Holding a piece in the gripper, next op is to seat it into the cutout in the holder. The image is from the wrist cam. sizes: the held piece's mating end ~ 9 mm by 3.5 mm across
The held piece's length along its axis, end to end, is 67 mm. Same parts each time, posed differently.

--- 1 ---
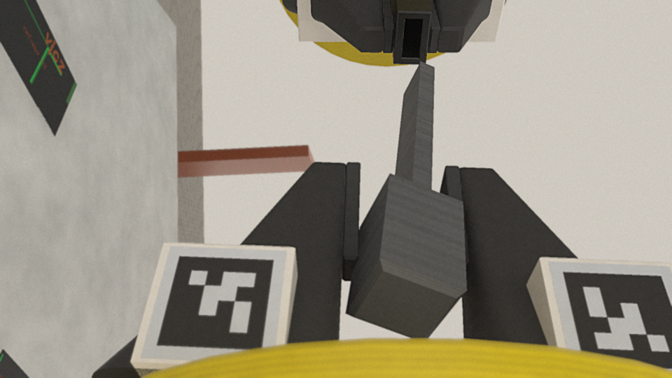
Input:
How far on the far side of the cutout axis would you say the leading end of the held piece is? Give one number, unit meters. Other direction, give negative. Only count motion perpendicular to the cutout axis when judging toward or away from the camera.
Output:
0.005
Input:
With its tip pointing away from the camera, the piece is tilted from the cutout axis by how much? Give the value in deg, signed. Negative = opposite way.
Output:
1.5
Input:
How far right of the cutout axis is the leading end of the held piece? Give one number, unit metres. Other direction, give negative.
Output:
0.000
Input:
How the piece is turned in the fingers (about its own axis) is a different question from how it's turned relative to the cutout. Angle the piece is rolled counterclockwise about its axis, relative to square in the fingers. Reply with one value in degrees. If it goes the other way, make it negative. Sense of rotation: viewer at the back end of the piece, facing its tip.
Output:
-19.9
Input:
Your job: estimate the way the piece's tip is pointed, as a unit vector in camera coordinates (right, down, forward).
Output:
[0.14, -0.61, 0.78]

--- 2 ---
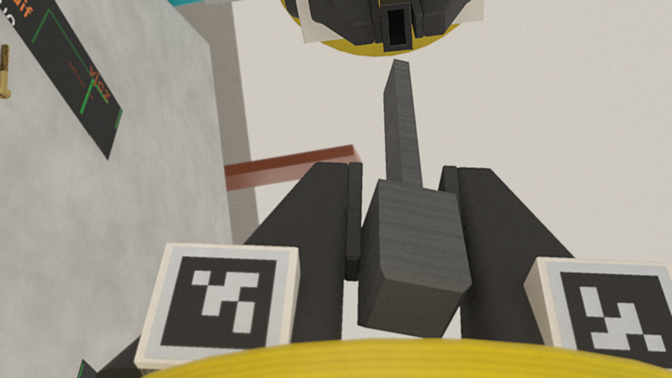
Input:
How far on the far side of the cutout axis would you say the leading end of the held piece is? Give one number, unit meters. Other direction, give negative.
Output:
-0.001
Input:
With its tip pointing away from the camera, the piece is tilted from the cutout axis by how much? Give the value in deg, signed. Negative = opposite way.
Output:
0.0
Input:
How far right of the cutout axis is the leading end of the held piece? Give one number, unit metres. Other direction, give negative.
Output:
-0.001
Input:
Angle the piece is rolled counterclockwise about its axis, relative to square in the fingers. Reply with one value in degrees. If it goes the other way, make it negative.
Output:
-11.9
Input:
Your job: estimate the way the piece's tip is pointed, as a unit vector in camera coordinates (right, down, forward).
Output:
[0.04, -0.63, 0.78]

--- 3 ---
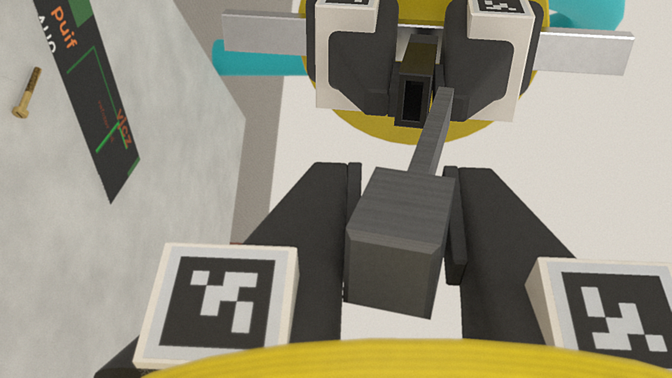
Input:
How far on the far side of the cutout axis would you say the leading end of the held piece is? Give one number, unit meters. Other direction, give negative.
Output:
-0.001
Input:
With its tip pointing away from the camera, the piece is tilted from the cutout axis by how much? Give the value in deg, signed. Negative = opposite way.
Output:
-1.3
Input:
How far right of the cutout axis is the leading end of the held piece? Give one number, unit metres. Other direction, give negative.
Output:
0.007
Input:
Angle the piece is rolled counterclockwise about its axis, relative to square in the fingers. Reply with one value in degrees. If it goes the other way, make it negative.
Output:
-0.5
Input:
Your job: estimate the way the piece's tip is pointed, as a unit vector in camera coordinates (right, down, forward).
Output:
[0.27, -0.47, 0.84]
